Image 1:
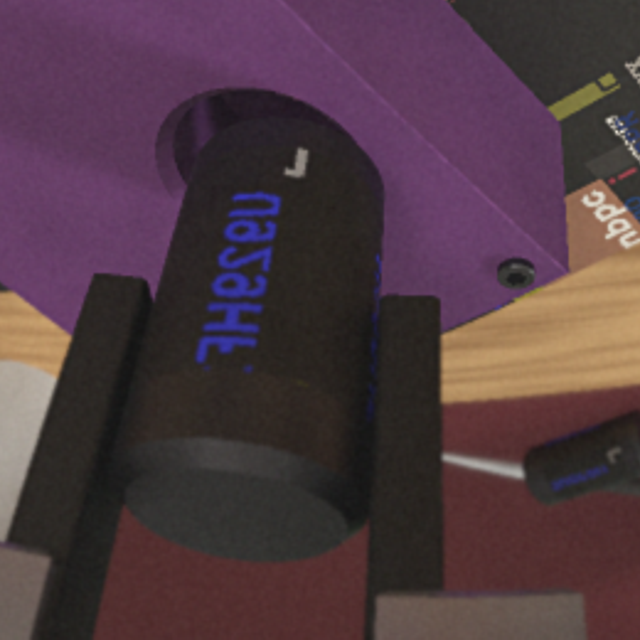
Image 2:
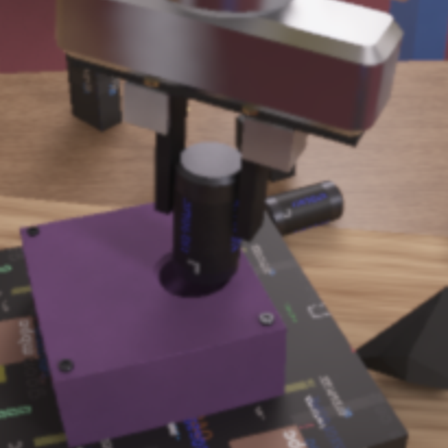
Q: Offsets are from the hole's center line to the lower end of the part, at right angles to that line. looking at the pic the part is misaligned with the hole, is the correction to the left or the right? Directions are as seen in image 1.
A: to the left

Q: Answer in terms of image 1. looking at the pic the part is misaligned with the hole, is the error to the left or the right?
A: to the right

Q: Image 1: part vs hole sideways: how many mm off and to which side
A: 3.7 mm, right

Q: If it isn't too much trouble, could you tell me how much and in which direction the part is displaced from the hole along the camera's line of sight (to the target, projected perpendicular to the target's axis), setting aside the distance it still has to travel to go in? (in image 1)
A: 3.1 mm toward the camera

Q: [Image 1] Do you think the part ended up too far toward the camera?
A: Yes

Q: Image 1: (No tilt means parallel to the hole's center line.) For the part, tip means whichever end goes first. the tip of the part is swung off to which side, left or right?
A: left

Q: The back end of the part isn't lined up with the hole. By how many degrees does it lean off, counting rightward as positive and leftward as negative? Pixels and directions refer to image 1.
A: +4°
